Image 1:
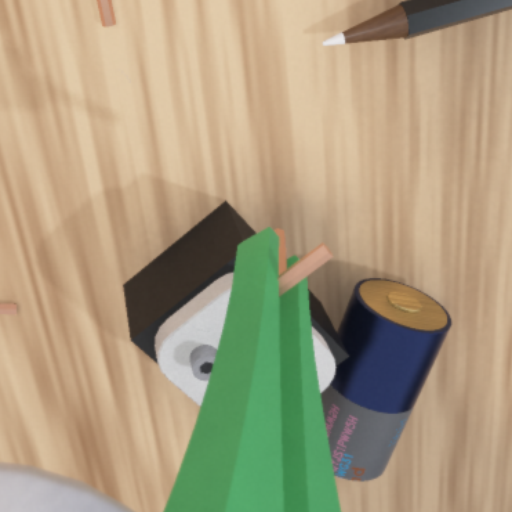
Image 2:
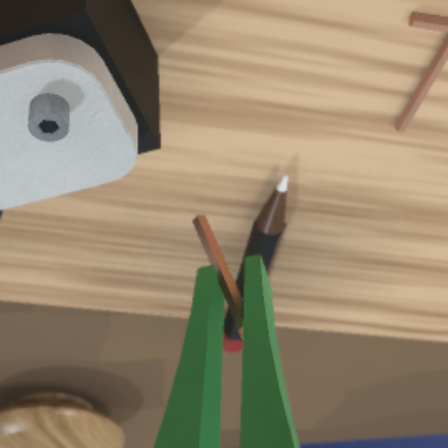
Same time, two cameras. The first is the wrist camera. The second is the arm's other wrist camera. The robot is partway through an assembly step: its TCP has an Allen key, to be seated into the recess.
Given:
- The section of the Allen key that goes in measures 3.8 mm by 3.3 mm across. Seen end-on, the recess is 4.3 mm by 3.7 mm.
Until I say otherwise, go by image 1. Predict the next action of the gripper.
Tilt the Allen key's tail end 9 degrees right and 14 degrees farther from the camera, pivoting on its tip. Move the Allen key 29.9 mm left and 32.8 mm farther from the camera. Then push it straight in.
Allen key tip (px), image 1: [278, 234]
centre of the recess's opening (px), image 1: [207, 368]
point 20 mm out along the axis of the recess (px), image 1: [219, 414]
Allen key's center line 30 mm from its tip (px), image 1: [279, 274]
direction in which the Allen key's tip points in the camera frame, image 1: [0.04, -0.33, 0.94]
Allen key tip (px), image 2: [199, 219]
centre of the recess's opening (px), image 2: [48, 127]
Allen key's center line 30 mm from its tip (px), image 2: [239, 312]
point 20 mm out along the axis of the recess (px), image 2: [43, 204]
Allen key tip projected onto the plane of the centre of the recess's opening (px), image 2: [199, 217]
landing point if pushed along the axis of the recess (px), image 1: [277, 233]
